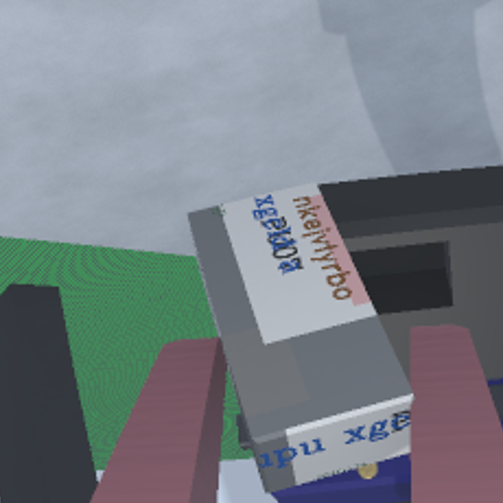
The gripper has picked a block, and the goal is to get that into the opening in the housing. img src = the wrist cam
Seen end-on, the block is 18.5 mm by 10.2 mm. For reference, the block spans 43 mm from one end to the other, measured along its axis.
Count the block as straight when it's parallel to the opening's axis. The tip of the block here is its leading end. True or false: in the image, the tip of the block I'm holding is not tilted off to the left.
False
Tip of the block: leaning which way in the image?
Left
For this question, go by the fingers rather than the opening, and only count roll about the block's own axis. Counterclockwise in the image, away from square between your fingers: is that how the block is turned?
No
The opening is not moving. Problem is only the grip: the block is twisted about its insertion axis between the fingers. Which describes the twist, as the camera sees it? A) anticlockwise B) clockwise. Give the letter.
B
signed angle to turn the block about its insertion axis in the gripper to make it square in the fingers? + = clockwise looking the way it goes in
-3°
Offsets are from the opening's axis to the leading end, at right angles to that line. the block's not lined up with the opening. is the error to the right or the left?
to the left
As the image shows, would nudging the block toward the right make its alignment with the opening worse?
No
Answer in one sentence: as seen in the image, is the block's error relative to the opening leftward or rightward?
Its error is leftward.
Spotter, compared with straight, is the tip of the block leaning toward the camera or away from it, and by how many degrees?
Toward the camera, 10°
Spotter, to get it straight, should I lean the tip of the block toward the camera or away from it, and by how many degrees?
Away from the camera, 10°
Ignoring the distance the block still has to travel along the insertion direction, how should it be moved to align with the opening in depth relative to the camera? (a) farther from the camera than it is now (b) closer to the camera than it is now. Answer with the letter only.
a
